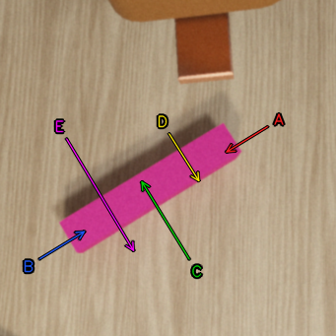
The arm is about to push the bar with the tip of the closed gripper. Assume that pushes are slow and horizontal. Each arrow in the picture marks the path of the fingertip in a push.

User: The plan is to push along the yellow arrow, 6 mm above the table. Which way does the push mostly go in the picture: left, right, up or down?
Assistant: down

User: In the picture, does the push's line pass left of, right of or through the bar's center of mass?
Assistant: Right of it

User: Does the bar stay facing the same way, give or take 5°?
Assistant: No.
